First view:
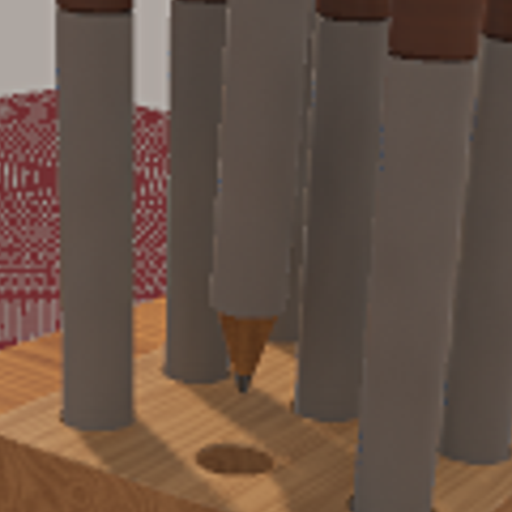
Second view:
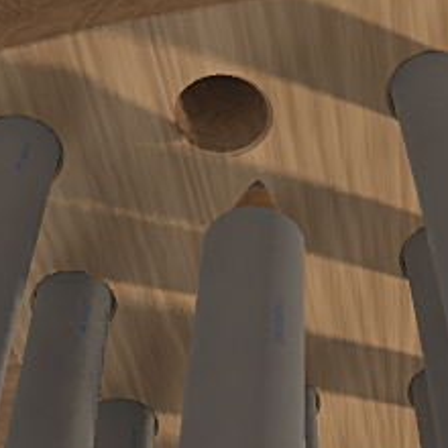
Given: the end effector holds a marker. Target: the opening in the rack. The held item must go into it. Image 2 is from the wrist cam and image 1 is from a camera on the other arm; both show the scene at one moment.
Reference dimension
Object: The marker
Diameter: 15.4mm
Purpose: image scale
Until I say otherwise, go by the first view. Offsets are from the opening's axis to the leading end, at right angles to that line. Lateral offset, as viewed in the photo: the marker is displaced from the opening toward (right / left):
Right
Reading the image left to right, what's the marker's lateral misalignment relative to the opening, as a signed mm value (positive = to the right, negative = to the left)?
+1 mm
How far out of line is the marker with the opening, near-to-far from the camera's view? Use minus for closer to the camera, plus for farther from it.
+10 mm
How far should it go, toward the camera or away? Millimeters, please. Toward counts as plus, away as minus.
+10 mm
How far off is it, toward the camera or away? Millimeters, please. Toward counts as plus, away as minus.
-10 mm
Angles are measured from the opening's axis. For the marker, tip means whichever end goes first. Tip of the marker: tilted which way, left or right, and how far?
2° to the left
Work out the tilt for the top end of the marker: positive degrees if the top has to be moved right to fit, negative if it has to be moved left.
-2°
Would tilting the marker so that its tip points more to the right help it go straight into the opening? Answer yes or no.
yes
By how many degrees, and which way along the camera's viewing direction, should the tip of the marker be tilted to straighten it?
2° toward the camera
